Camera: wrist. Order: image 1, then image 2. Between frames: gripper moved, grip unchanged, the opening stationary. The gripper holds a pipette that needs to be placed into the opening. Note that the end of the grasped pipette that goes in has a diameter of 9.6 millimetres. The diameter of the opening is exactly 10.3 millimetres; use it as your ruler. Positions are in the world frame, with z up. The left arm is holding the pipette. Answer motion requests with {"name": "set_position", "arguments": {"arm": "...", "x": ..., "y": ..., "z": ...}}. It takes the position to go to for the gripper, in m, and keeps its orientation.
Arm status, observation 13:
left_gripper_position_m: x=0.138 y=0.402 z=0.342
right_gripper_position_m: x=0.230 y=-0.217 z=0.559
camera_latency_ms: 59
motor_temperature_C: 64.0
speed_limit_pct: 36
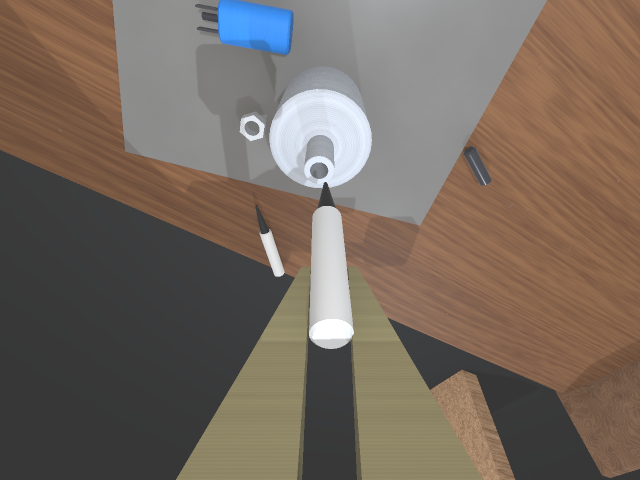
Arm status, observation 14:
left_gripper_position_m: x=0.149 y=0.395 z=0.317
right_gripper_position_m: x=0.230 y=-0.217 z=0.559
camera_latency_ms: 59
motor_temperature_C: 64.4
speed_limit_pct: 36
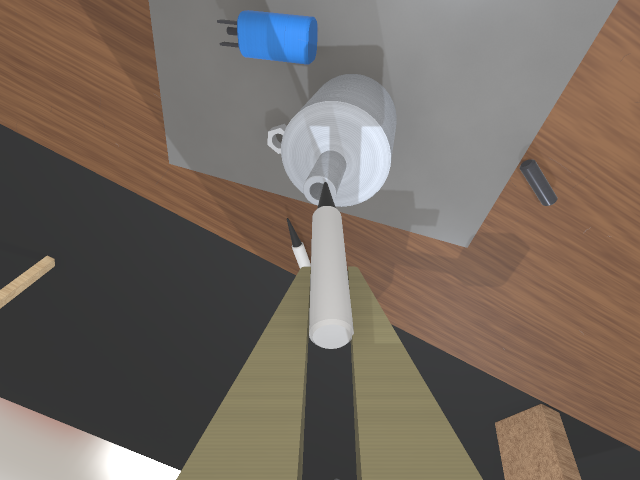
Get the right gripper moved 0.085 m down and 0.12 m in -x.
{"name": "set_position", "arguments": {"arm": "right", "x": 0.110, "y": -0.217, "z": 0.474}}
